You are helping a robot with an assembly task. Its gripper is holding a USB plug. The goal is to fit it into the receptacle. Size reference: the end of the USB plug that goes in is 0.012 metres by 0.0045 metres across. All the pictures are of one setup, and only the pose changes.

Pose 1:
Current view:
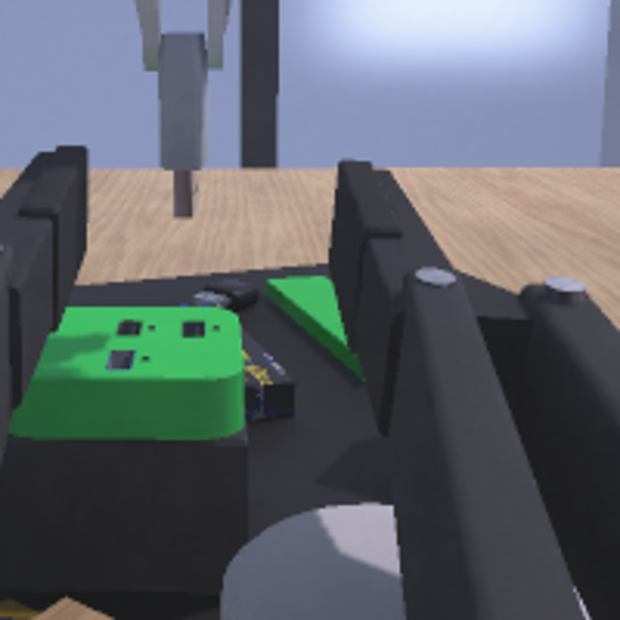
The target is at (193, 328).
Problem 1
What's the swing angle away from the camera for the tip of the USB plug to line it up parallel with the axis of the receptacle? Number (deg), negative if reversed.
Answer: -2

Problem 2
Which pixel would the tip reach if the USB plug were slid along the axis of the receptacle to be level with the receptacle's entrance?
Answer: (187, 327)

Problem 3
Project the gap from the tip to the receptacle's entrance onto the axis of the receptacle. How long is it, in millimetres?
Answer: 28.3 mm

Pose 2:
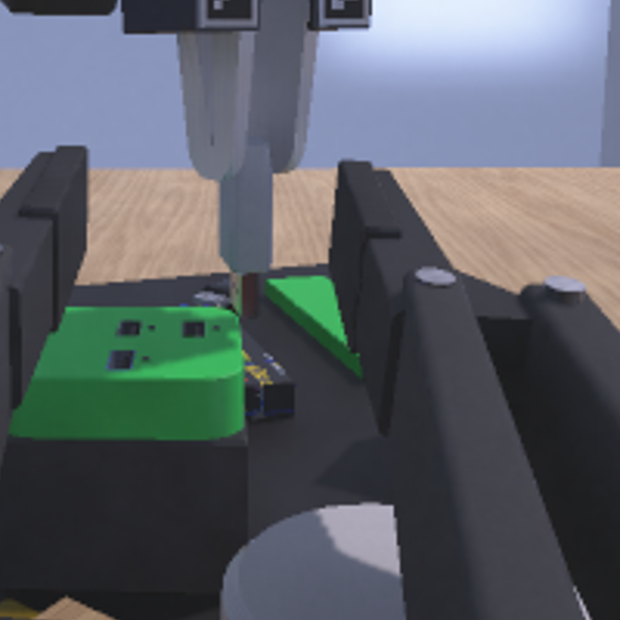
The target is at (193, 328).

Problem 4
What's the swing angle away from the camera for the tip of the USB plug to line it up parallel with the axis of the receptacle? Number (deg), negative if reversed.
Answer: -3

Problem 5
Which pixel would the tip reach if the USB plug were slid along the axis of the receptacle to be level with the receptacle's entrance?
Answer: (244, 320)

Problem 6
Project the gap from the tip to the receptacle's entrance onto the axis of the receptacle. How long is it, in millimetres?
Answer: 2.8 mm

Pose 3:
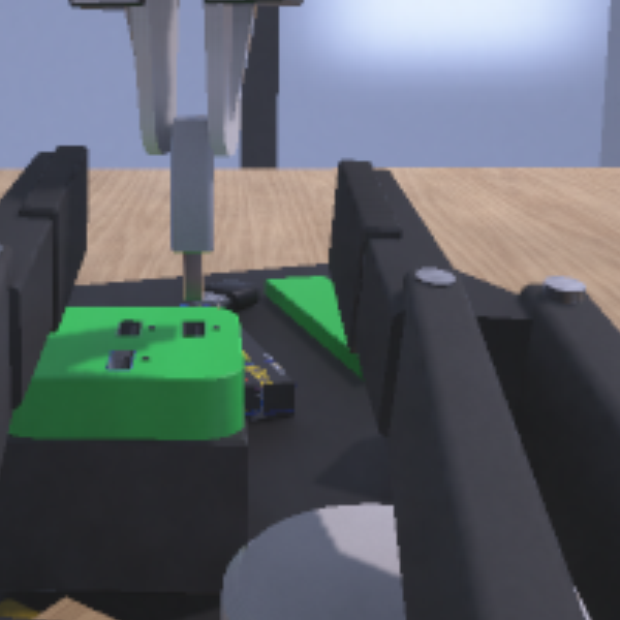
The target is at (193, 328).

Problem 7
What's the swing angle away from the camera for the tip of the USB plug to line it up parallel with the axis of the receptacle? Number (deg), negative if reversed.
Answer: 0

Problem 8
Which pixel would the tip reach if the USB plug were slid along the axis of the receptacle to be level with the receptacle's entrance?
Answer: (193, 328)

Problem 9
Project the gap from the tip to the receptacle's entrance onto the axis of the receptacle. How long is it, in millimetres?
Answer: 8.6 mm

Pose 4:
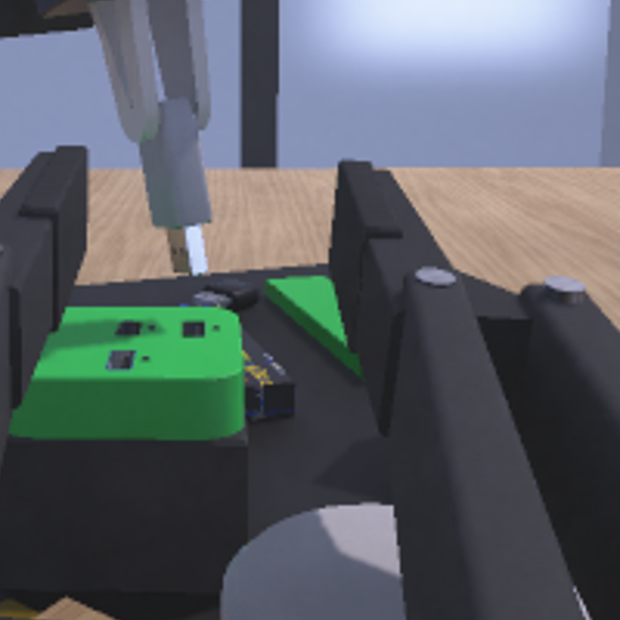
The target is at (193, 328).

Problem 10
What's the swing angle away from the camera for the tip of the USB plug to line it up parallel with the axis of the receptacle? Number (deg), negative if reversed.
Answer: +5

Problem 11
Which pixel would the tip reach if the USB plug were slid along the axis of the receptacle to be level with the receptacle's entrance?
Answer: (190, 321)

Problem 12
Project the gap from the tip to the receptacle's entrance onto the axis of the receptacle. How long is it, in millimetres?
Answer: 12.6 mm
